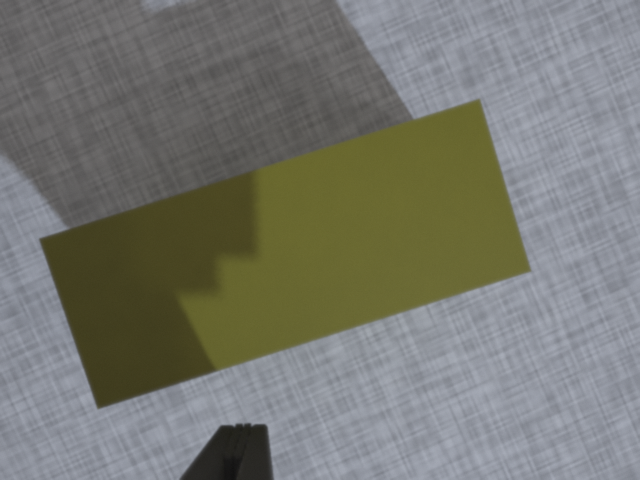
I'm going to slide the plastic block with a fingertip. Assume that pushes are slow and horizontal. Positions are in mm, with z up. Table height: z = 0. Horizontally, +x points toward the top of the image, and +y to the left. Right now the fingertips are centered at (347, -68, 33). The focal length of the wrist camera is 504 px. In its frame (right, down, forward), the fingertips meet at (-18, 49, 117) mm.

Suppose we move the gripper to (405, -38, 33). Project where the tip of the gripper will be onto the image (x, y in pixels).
(107, 199)

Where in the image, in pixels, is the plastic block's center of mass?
(292, 248)

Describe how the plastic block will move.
It slides, and turns clockwise by about 45° (seen from above).
